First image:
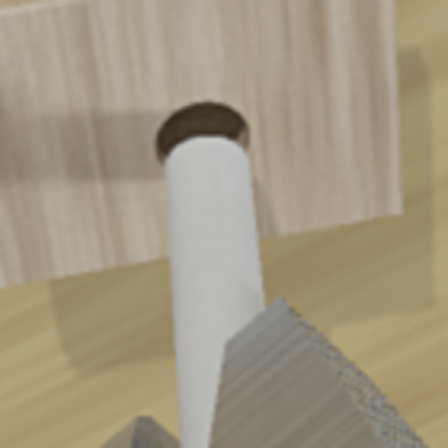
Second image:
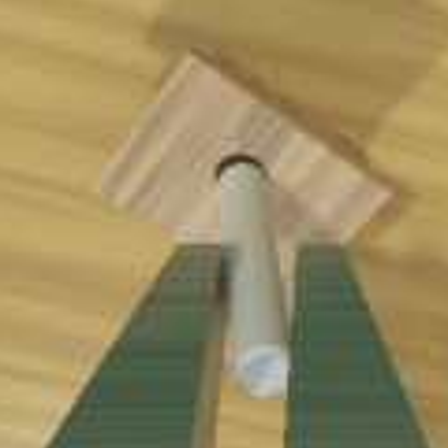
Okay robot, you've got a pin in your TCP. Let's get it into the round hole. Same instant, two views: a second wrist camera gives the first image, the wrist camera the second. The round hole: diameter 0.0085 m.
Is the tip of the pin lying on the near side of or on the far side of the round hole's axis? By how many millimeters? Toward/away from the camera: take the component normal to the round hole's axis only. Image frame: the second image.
Near side, 0.5 mm
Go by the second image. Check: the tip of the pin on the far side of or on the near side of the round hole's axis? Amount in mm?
Near side, 0.5 mm
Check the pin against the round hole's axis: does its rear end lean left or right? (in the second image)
Right
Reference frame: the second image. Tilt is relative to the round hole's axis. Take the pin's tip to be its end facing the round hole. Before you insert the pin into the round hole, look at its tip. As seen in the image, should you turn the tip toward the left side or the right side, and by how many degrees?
The right side, 9 degrees
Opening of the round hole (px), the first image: (202,141)
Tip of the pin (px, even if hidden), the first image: (206,162)
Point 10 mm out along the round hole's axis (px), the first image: (222,210)
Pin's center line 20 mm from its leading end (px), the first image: (221,333)
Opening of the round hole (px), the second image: (241,177)
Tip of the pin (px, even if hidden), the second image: (242,182)
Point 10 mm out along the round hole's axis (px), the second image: (234,209)
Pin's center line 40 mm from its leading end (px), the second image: (261,342)
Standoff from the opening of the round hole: 2.3 mm
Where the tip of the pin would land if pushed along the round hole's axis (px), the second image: (243,175)
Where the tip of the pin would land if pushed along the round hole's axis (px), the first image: (202,147)
